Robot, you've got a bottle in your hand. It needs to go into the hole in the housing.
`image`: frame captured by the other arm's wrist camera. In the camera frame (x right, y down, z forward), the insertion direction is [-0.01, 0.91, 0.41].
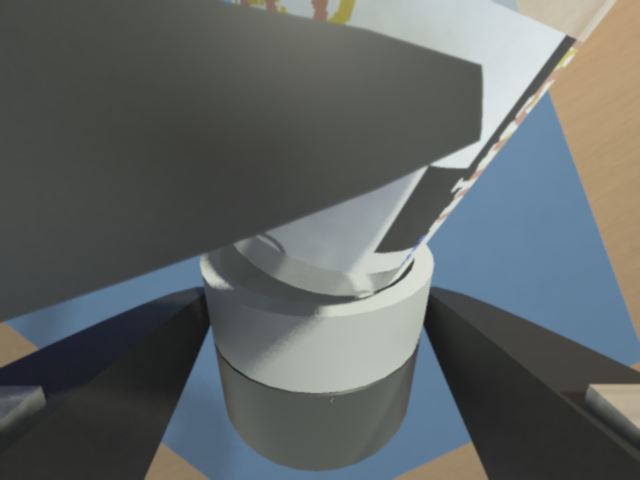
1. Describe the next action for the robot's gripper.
Tilt the bottle's rear end 17° left and 21° farther from the camera, pivoting on its leading end. Shift the bottle 8.2 mm farther from the camera. Then guide it straight in.
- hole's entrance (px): (317, 246)
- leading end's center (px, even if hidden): (318, 216)
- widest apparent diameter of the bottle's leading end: 184 px
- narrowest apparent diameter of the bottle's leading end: 118 px
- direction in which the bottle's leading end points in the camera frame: [-0.29, 0.68, 0.68]
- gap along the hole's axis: 12.8 mm
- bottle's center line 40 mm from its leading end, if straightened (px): (318, 44)
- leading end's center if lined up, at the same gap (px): (317, 207)
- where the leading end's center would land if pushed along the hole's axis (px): (318, 258)
